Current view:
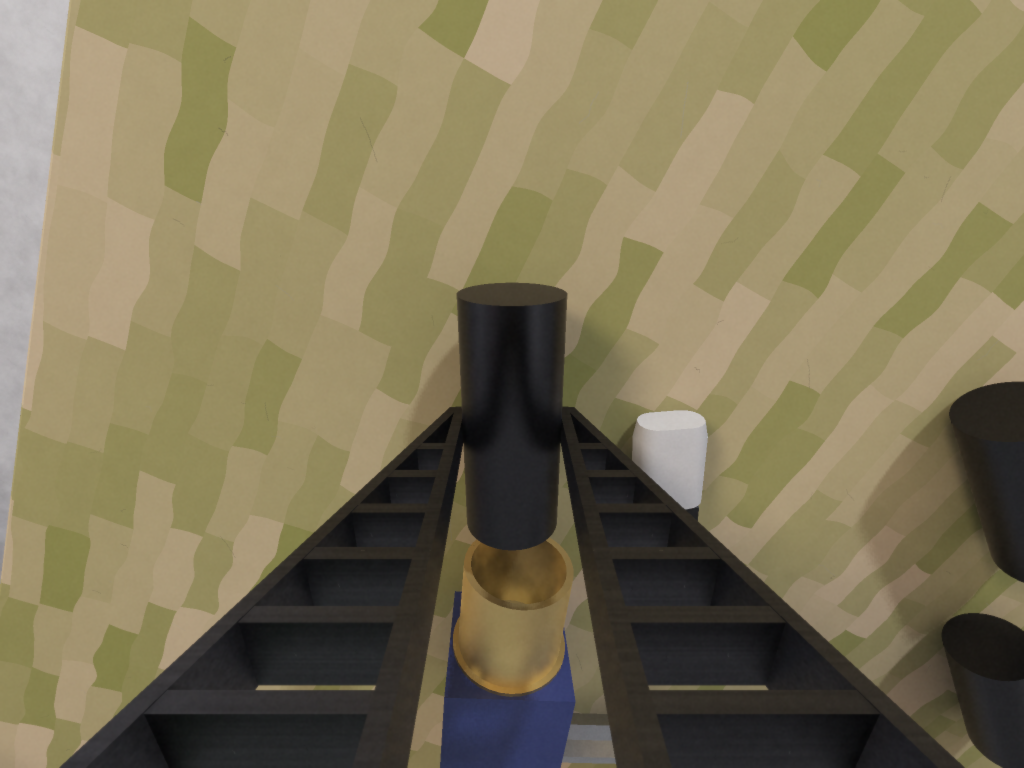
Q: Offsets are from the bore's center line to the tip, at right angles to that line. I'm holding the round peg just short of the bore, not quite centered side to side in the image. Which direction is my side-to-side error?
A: Leftward.
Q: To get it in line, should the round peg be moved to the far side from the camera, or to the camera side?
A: To the far side from the camera, 2 mm.
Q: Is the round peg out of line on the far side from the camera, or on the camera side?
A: On the camera side, 2 mm.
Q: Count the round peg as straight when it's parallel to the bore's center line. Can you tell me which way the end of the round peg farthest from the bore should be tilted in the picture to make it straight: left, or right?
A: Right
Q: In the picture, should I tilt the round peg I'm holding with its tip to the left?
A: Yes
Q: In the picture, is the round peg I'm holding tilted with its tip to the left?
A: No
